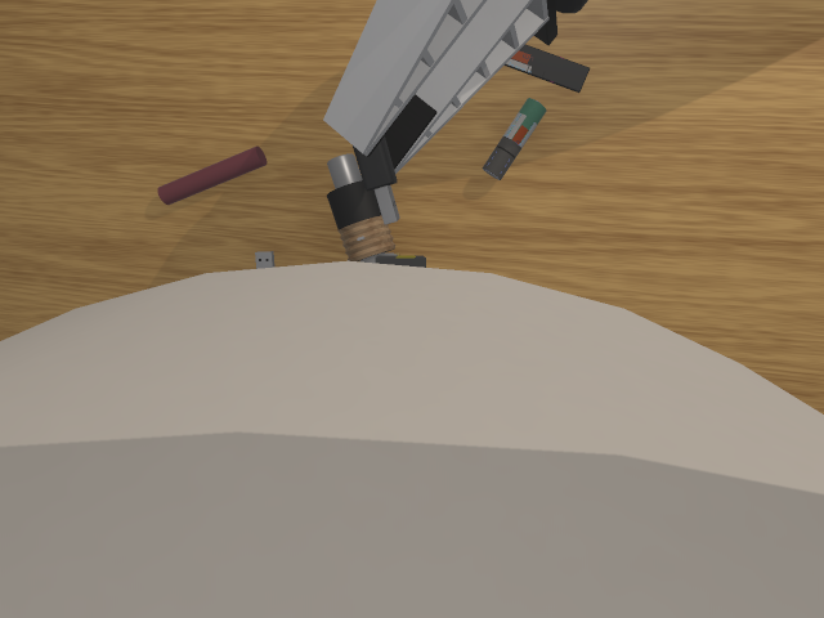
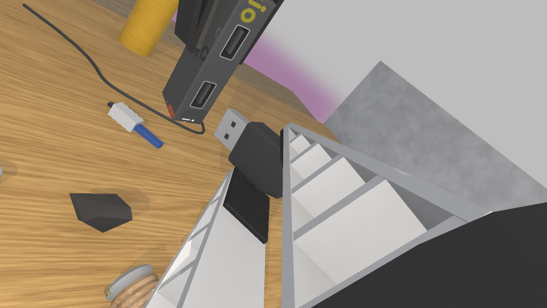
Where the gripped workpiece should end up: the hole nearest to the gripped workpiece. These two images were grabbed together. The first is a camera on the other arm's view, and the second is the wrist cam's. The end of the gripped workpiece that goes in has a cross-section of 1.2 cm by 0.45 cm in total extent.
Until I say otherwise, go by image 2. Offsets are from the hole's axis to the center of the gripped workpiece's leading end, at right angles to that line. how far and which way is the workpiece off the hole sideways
3.0 mm right

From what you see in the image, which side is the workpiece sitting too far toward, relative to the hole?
The right

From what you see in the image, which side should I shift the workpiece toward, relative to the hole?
The left

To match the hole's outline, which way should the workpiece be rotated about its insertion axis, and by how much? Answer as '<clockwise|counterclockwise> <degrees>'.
counterclockwise 5

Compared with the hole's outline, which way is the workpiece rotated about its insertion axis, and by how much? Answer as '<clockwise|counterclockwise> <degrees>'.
clockwise 5

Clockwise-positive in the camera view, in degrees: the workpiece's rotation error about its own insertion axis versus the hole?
5°

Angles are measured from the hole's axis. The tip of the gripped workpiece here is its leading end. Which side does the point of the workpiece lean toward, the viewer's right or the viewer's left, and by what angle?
The viewer's left, 19°

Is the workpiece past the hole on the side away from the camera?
Yes

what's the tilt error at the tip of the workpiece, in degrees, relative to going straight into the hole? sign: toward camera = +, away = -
+4°

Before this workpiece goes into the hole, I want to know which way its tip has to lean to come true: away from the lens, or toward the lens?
Away from the lens

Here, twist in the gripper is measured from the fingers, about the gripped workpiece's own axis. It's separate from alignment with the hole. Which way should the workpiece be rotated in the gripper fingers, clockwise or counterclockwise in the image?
Clockwise

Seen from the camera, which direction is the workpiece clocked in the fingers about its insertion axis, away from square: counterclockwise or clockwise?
counterclockwise

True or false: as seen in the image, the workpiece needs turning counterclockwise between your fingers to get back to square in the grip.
False
